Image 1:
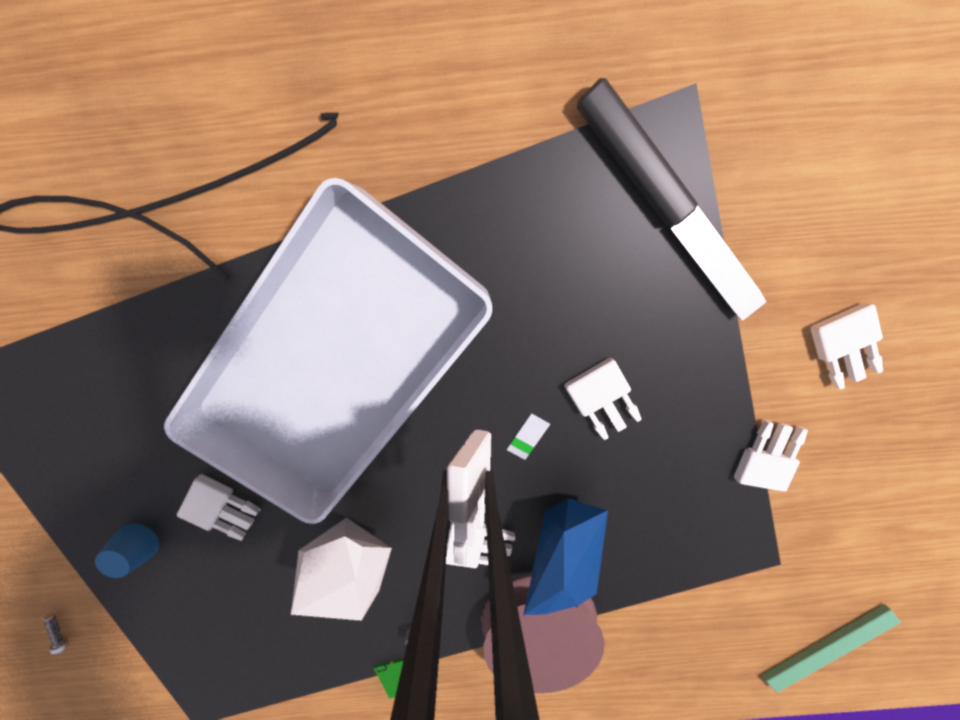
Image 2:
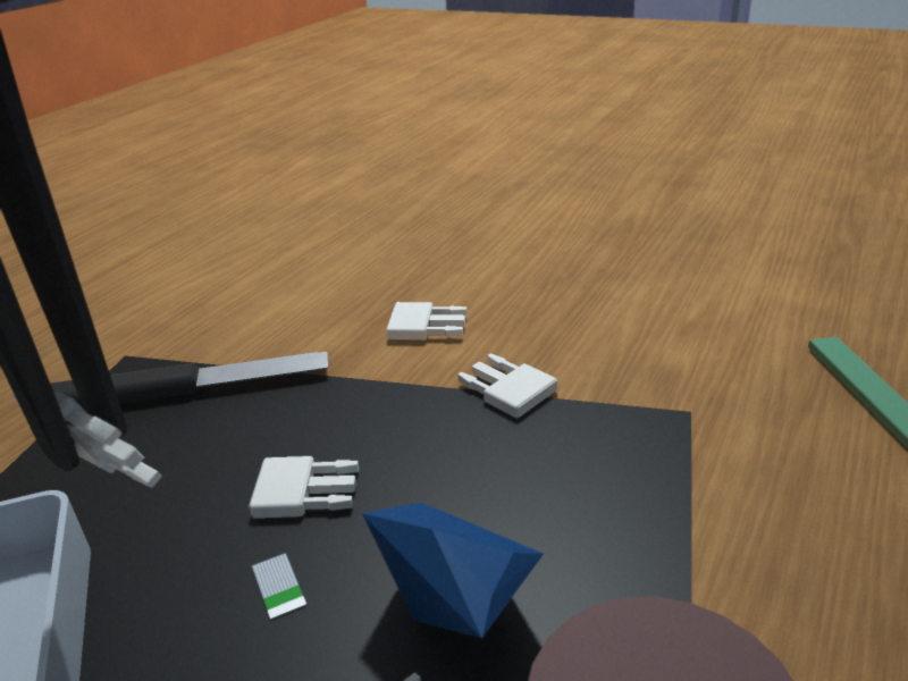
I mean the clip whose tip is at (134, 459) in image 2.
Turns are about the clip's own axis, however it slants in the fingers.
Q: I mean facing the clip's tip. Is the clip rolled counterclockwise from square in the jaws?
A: Yes
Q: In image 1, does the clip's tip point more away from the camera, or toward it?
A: Away
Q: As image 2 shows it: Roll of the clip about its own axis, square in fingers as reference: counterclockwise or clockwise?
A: Counterclockwise
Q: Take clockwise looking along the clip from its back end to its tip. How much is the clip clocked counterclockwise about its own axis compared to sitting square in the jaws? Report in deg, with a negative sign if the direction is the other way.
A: -18
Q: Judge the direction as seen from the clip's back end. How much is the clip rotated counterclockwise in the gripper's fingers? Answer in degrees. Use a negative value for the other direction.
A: -18
